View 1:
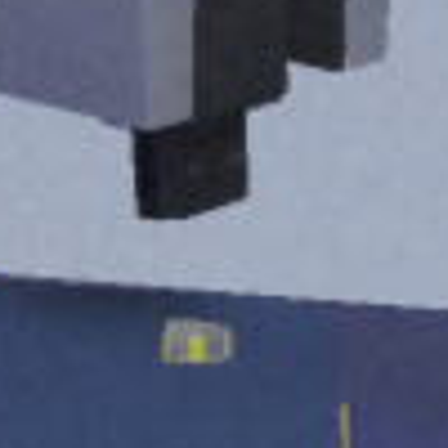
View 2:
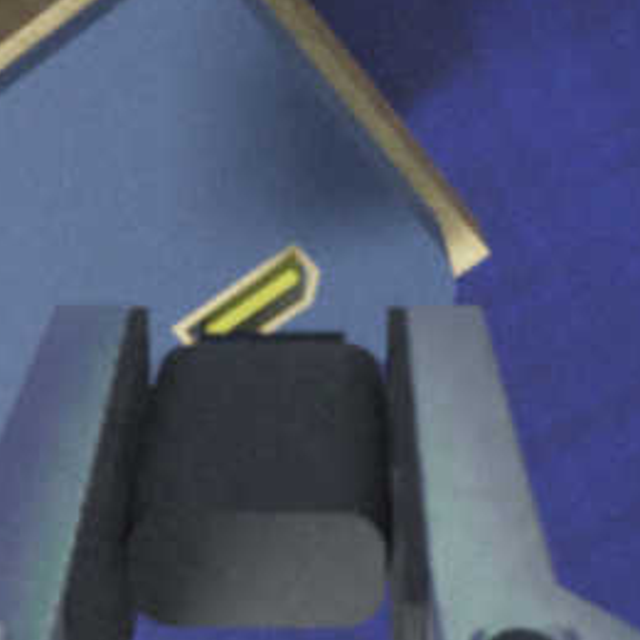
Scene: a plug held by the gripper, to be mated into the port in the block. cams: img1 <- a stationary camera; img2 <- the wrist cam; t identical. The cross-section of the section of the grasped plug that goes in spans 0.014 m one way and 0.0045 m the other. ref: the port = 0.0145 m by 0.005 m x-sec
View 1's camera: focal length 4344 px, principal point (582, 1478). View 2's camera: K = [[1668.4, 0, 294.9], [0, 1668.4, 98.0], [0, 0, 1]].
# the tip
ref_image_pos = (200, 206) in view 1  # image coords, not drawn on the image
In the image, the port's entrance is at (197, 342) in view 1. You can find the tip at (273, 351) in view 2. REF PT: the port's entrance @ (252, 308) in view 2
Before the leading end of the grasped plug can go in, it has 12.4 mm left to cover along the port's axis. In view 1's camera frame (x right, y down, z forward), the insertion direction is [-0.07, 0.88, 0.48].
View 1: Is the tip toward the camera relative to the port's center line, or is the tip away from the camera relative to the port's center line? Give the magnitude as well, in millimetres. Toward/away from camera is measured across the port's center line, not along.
away, 2.6 mm
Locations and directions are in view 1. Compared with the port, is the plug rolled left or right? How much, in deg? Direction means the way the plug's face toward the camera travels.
left, 36.7°
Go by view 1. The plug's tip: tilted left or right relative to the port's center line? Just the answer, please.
right
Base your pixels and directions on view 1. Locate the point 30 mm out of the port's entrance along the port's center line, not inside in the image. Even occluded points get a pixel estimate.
(207, 20)
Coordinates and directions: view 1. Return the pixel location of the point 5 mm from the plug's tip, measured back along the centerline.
(197, 152)
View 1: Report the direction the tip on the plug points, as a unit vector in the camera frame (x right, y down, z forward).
[0.02, 0.88, 0.48]
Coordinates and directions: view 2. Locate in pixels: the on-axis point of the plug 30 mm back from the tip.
(261, 508)
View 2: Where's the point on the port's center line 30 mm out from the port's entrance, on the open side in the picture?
(255, 466)
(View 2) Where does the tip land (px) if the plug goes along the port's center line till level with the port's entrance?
(271, 293)
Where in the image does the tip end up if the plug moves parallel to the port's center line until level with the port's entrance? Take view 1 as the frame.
(196, 335)
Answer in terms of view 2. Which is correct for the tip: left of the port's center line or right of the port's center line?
right
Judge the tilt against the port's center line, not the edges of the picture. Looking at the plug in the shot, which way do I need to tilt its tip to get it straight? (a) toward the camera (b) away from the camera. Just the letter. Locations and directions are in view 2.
a
